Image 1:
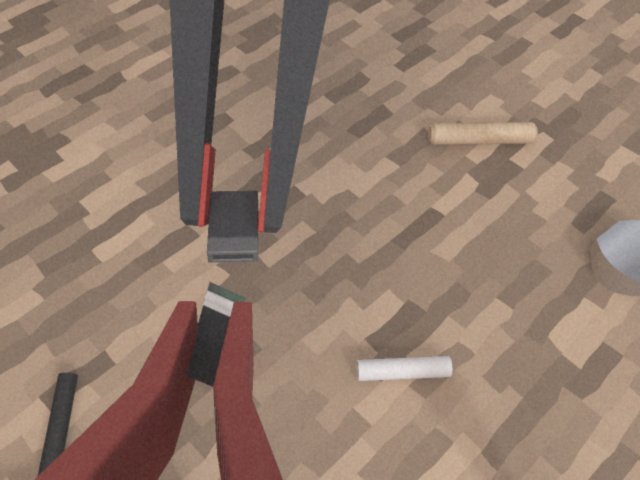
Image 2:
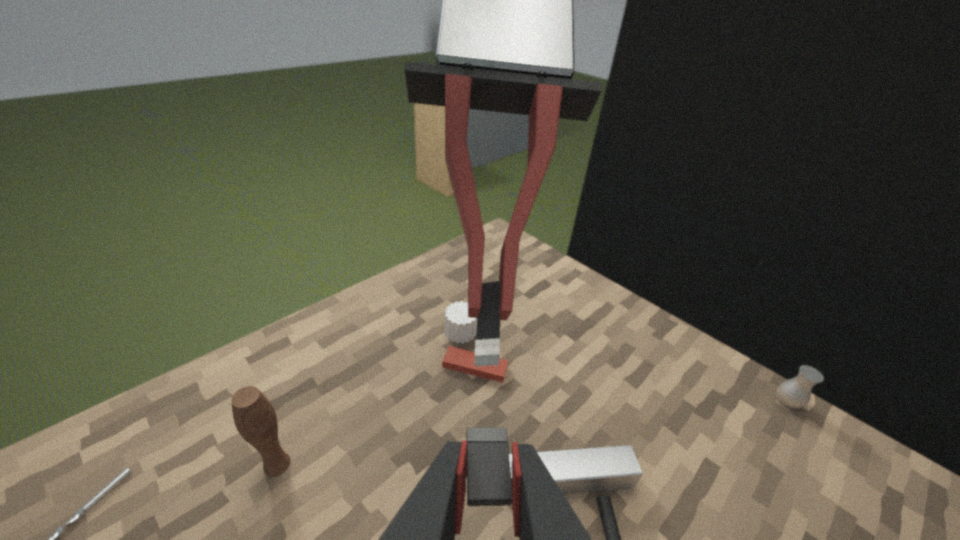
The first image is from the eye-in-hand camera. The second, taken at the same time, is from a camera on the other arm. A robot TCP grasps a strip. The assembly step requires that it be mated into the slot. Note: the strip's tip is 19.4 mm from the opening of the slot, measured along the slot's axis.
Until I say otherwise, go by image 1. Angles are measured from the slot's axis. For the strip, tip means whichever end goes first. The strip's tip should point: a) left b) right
a
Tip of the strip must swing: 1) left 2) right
1
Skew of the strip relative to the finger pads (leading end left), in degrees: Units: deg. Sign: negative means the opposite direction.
0
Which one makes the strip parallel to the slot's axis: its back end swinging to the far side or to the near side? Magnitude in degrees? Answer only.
far side, 21 deg
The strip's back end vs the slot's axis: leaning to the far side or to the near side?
near side
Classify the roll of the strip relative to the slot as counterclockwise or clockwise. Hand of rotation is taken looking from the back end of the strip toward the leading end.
clockwise
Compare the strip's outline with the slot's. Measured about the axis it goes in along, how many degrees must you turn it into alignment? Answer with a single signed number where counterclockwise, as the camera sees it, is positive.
+28 degrees
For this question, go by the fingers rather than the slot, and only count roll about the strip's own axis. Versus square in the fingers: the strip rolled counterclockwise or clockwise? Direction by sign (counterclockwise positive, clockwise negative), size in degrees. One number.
-29
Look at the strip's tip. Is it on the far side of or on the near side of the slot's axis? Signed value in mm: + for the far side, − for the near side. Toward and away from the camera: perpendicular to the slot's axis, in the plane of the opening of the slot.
-11.5
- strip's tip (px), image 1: (227, 290)
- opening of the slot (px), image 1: (232, 257)
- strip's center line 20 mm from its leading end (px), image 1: (216, 340)
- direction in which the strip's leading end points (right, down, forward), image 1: [0.00, -0.49, 0.87]
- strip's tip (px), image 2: (486, 365)
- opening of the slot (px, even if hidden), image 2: (486, 430)
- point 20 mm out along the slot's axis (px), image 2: (483, 381)
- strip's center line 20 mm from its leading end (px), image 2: (488, 314)
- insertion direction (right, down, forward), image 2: [0.04, 0.68, -0.73]
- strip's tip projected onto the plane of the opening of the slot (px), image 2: (489, 414)
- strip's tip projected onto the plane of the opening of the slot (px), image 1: (229, 231)
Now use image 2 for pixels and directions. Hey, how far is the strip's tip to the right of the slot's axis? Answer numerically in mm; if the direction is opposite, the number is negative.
1.5
